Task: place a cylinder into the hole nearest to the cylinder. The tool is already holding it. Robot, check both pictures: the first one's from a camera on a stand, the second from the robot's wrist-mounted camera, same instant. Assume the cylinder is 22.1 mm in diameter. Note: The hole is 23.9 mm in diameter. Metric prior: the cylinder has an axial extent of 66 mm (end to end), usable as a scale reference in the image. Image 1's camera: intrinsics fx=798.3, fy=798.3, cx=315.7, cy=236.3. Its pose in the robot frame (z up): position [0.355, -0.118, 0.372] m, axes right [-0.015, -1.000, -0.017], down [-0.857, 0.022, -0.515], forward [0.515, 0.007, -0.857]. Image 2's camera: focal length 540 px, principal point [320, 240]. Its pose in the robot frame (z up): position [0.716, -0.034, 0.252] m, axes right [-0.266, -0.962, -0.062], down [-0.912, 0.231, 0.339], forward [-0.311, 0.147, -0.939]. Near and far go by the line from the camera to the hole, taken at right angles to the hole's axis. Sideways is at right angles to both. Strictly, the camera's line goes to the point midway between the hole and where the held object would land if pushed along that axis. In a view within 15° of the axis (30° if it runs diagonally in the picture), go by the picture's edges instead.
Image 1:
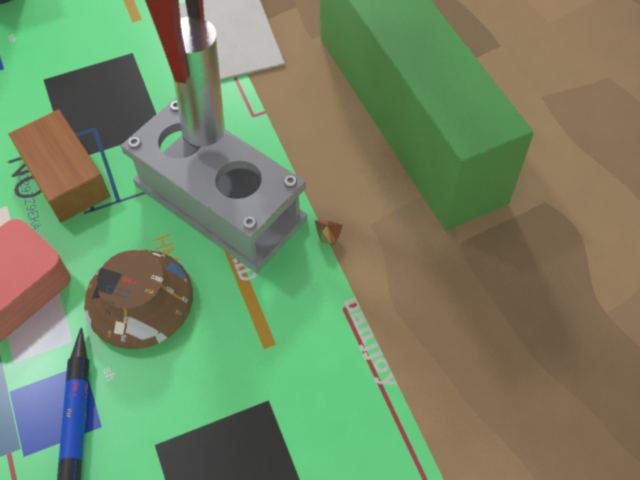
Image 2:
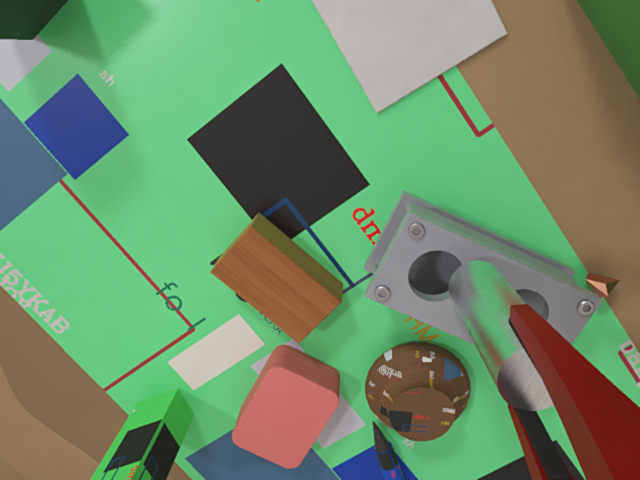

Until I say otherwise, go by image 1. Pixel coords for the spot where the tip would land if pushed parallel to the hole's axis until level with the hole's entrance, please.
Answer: [206, 143]
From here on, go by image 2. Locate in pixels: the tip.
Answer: [475, 286]
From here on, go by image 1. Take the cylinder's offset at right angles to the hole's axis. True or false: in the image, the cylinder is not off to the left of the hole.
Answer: True
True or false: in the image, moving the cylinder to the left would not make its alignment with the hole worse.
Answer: True
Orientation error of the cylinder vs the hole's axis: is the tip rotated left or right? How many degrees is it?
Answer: 3° left
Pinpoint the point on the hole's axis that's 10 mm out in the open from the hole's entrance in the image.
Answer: [177, 128]
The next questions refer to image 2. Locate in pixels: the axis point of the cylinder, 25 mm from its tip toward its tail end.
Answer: [494, 314]
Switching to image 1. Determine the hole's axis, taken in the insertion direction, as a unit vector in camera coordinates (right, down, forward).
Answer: [0.02, 0.52, 0.86]
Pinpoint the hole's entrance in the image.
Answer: [180, 140]
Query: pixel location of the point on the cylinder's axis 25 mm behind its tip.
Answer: [199, 96]
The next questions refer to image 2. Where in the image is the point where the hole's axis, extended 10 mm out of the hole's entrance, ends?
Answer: [439, 286]
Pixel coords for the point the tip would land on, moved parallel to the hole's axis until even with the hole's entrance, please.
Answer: [470, 274]
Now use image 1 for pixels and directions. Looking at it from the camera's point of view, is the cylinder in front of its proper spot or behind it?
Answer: front
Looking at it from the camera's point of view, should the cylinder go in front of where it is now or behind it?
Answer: behind
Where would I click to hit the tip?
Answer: [203, 129]
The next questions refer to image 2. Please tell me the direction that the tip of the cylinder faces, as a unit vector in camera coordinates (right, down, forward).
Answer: [0.01, -0.32, 0.95]
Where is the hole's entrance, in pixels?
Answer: [436, 276]
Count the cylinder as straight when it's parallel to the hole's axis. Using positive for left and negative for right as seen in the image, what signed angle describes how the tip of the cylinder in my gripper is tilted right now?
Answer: 3°
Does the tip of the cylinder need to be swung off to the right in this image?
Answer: Yes.
